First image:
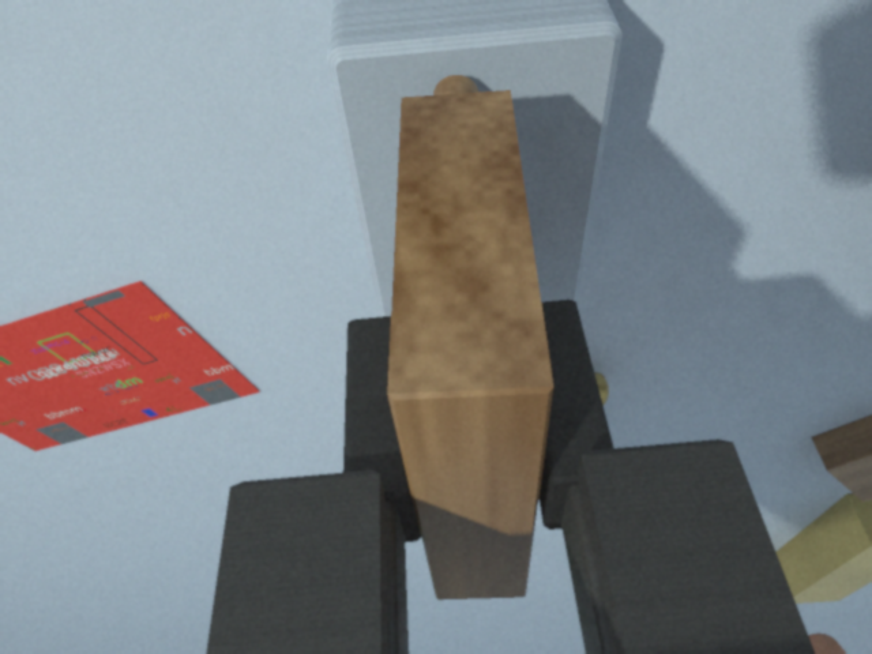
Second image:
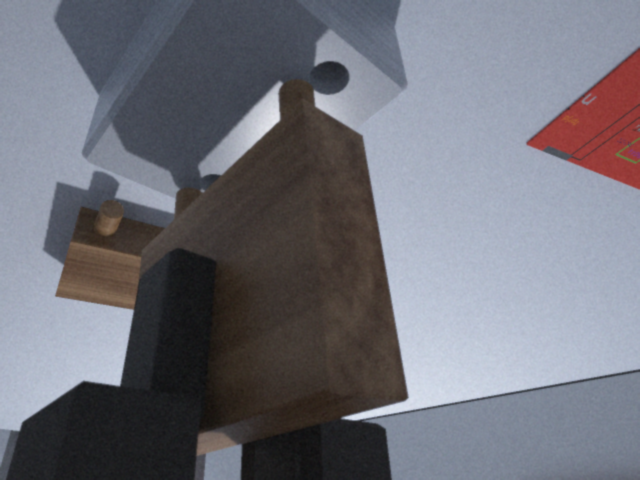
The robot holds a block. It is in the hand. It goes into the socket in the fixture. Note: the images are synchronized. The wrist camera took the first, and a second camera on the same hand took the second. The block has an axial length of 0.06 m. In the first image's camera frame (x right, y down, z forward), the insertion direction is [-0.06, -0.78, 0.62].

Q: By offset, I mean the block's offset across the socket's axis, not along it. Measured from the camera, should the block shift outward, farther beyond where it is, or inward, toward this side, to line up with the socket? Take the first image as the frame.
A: Outward

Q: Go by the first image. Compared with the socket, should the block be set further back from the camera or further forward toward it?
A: Further back

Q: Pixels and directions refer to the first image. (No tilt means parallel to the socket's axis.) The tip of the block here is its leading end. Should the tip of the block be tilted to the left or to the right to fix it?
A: The tip should be tilted to the left.

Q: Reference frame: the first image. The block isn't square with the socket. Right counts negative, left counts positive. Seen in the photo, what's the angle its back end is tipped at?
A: 3°

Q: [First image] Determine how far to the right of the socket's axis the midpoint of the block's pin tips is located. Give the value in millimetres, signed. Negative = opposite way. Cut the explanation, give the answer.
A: 4.1

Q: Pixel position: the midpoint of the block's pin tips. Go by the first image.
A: x=461, y=199

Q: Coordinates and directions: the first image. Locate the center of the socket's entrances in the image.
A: x=440, y=217

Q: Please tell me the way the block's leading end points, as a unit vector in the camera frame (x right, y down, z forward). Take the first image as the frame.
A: [-0.01, -0.78, 0.62]

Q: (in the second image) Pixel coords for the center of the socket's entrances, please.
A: x=265, y=138

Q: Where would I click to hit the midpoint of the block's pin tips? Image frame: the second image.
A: x=236, y=149

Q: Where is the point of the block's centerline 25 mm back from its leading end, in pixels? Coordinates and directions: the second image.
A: x=236, y=246

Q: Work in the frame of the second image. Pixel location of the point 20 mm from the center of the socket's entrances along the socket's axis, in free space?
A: x=263, y=210

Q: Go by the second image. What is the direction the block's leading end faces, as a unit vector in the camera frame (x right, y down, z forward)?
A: [-0.08, -0.86, 0.50]

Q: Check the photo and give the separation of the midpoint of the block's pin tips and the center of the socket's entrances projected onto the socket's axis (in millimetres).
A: 1.8

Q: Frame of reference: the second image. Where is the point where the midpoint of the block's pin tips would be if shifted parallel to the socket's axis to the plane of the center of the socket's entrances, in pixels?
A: x=237, y=143

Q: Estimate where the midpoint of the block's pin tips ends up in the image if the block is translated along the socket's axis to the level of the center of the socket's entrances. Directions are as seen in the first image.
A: x=460, y=193

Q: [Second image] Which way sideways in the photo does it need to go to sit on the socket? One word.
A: right

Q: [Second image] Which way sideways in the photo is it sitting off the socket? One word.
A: left
